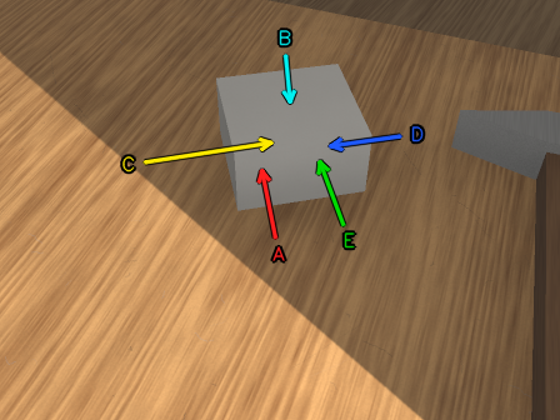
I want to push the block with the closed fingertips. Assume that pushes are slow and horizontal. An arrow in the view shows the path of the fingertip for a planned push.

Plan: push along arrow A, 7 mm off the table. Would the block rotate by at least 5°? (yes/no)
yes
